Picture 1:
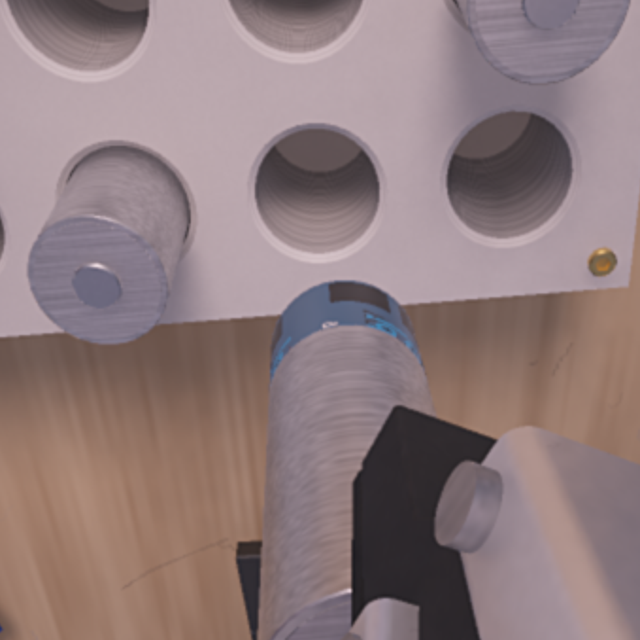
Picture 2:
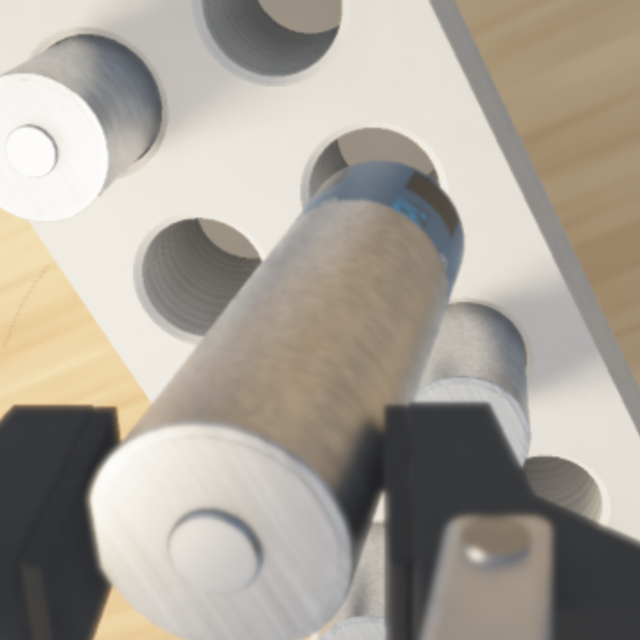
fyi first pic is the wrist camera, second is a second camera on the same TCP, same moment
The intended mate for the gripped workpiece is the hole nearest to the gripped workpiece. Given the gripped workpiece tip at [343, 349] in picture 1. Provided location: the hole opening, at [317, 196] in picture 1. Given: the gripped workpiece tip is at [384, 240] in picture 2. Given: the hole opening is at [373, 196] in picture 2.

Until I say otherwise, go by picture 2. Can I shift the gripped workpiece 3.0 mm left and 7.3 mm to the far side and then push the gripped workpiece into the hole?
Not yet. Tilt the gripped workpiece's rear end 6 deg right and 2 deg to the near side, pivoting on its tip. Then make that move, and guide it straight in.
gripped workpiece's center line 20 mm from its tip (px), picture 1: [350, 413]
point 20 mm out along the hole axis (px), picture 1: [316, 244]
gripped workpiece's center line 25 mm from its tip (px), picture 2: [343, 315]
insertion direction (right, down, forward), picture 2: [0.08, -0.46, 0.88]
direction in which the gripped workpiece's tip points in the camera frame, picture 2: [0.18, -0.47, 0.87]
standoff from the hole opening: 40.6 mm
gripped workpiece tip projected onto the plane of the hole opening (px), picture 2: [403, 157]
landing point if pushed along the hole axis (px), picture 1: [340, 234]
